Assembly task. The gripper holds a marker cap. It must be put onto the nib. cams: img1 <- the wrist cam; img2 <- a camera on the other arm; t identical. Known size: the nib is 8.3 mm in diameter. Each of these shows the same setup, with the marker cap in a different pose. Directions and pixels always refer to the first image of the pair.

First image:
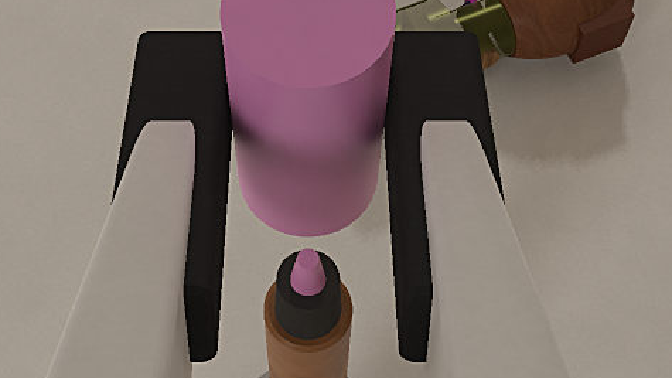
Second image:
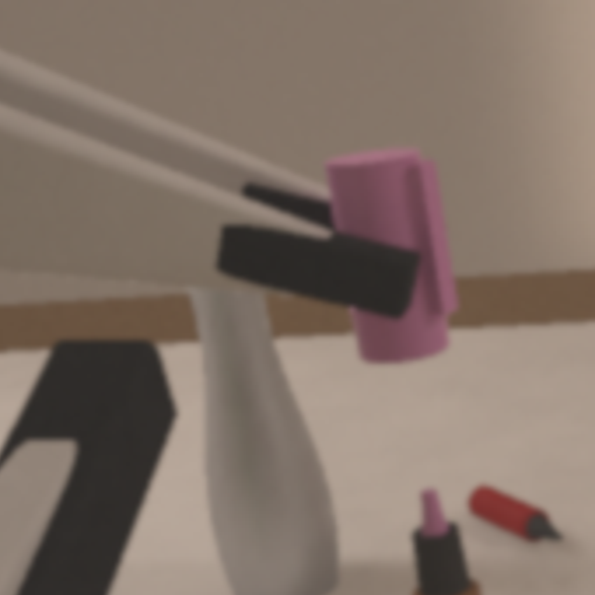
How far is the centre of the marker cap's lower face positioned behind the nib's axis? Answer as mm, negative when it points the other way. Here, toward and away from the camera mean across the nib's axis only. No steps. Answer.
0
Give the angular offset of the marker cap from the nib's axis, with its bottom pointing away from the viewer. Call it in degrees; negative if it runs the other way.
0
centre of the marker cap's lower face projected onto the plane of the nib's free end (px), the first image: [308, 258]
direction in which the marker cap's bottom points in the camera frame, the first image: [0.00, 0.48, 0.88]

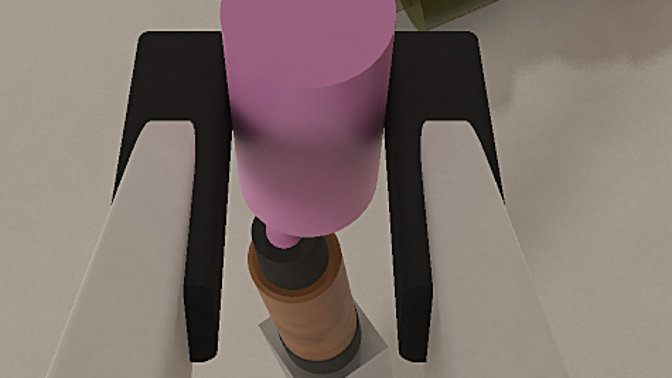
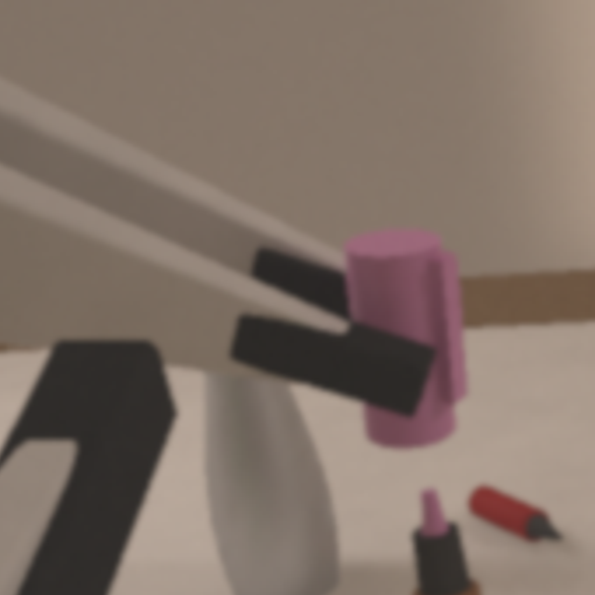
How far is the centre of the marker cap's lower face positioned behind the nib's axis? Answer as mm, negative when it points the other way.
-1
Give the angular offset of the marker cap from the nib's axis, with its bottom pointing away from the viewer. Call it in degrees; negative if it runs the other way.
-3
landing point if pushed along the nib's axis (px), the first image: [318, 210]
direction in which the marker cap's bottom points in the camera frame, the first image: [0.00, 0.48, 0.88]

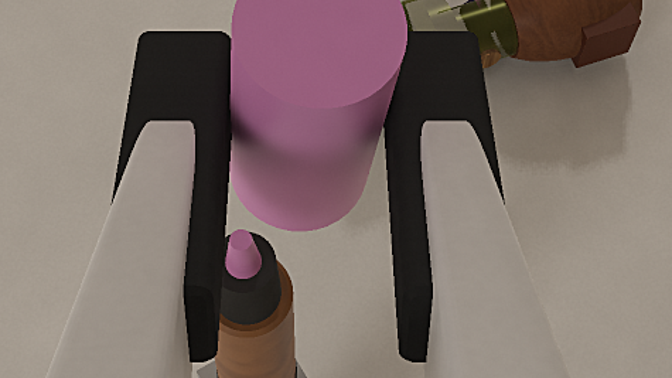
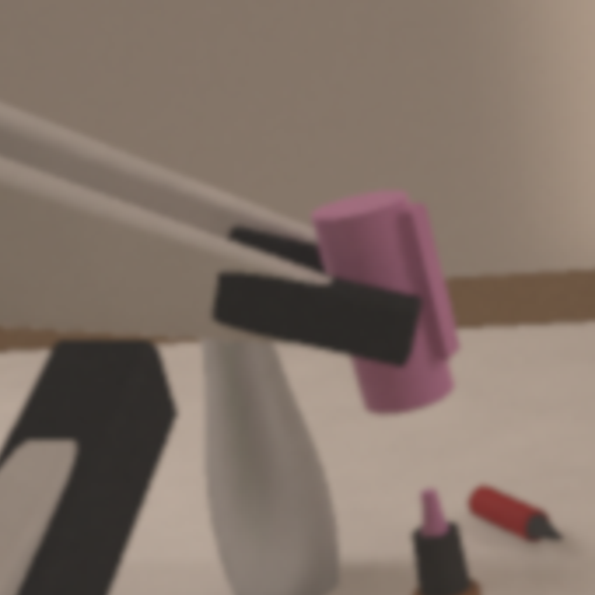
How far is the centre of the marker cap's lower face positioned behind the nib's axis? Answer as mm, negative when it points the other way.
0
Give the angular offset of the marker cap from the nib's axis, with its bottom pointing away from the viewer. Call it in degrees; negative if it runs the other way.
+4
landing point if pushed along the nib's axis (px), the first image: [299, 234]
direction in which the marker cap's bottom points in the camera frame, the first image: [-0.06, 0.42, 0.91]

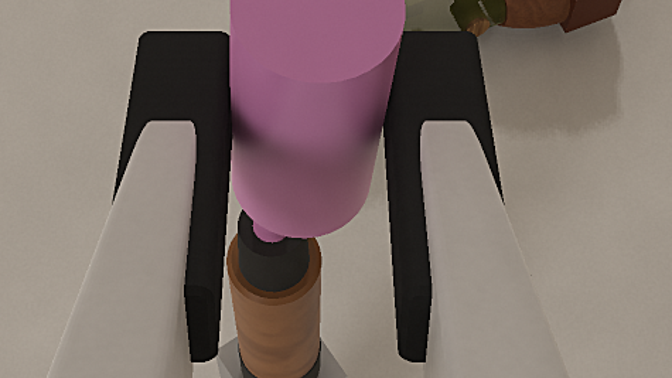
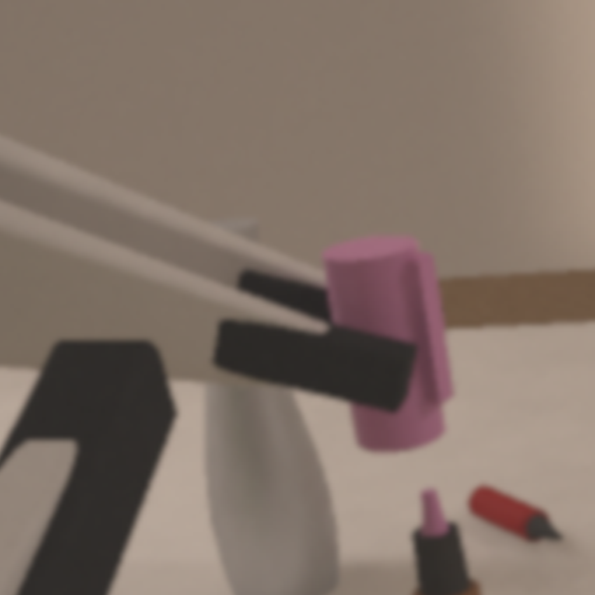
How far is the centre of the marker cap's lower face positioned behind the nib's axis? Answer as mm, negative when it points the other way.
-2
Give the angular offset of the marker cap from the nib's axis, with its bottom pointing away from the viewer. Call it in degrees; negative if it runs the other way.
-1
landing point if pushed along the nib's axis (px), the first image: [301, 217]
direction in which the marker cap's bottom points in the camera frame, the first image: [-0.05, 0.50, 0.87]

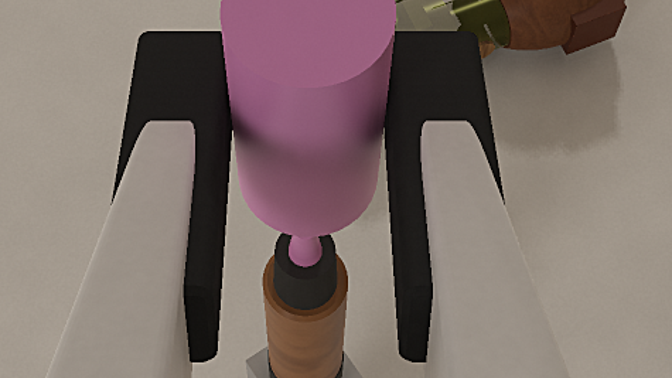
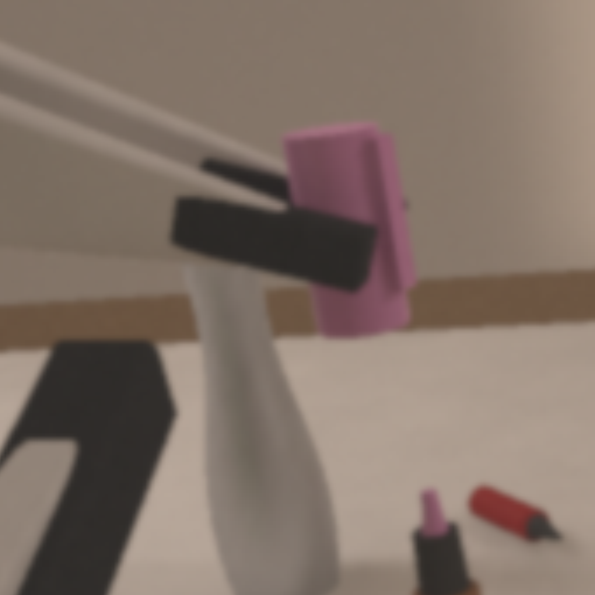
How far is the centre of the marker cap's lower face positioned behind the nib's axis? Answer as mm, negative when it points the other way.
-5
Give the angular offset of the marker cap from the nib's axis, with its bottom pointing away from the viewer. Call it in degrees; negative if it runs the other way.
0
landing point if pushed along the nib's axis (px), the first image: [308, 272]
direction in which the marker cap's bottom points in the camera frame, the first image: [0.00, 0.48, 0.88]
